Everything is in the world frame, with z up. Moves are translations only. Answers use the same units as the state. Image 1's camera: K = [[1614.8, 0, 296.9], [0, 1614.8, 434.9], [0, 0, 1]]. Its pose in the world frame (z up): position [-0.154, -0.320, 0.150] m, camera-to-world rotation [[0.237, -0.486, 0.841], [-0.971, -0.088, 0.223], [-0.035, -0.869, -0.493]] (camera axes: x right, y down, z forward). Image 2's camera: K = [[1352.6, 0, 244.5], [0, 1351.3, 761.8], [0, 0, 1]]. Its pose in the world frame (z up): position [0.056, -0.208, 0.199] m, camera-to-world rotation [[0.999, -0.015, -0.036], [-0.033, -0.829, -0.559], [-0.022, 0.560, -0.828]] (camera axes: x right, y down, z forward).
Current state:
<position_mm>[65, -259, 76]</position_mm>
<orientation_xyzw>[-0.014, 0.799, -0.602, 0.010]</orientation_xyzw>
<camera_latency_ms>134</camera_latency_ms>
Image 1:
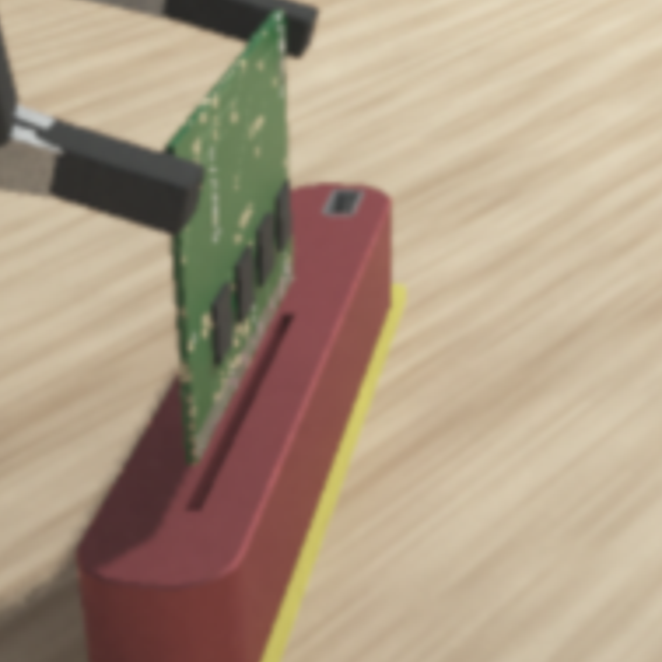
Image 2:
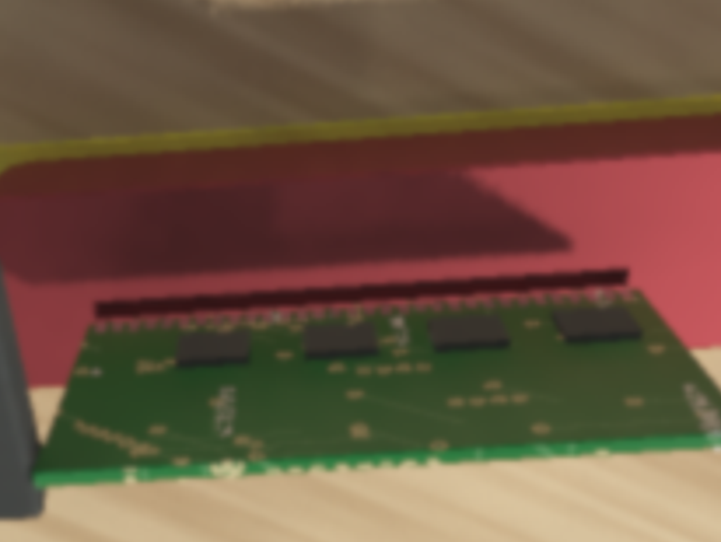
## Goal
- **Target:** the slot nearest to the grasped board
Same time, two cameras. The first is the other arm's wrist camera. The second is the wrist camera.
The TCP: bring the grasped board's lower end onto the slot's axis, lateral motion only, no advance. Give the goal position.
[65, -259, 76]
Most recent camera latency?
134 ms
